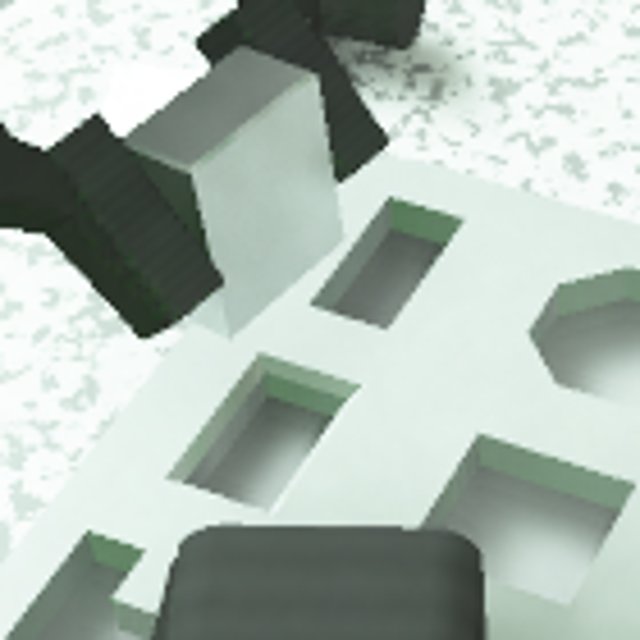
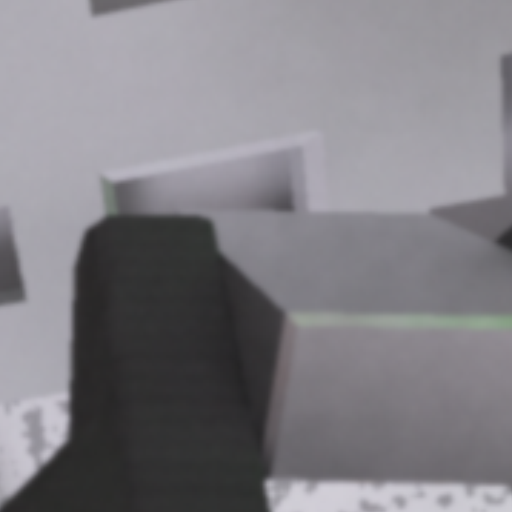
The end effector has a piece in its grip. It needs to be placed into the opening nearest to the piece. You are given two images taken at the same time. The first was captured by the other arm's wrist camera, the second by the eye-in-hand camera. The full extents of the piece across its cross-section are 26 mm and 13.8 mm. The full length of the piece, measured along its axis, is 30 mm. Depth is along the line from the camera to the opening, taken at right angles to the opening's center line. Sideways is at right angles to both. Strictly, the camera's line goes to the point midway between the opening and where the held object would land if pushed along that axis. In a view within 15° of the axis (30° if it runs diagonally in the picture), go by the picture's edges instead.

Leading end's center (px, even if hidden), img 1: (253, 276)
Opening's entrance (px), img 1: (265, 431)
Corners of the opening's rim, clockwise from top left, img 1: (264, 363), (347, 390), (267, 503), (181, 474)
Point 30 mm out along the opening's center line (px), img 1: (247, 285)
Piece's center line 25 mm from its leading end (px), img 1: (222, 132)
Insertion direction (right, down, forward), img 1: [-0.02, 0.61, 0.79]
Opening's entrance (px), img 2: (217, 216)
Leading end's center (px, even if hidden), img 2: (288, 272)
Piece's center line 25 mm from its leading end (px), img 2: (419, 379)
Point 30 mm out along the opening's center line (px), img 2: (305, 268)
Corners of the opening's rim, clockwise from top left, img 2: (115, 184), (308, 146), (317, 249), (129, 283)
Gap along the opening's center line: 30 mm
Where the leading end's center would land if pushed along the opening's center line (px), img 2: (203, 218)
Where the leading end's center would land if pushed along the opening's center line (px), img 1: (271, 423)
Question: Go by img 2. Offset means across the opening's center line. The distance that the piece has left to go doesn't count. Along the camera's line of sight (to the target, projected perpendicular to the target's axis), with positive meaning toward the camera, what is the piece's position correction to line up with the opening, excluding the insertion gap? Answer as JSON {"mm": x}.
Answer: {"mm": -1}
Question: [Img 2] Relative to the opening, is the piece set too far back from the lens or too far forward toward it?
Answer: Too far forward toward the lens, 1 mm.
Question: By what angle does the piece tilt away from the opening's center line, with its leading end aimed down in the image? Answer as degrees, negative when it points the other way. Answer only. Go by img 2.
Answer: -4
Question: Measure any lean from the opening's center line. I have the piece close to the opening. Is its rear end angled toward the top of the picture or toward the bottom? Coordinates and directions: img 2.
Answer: Bottom
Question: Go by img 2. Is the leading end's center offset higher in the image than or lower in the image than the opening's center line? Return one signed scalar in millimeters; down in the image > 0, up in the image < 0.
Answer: 1
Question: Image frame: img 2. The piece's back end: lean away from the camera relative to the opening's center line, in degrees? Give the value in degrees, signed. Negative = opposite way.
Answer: 3
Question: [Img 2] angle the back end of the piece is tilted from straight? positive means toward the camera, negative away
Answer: -3°
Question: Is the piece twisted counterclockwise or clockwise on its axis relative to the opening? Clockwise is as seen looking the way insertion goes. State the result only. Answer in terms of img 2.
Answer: Clockwise
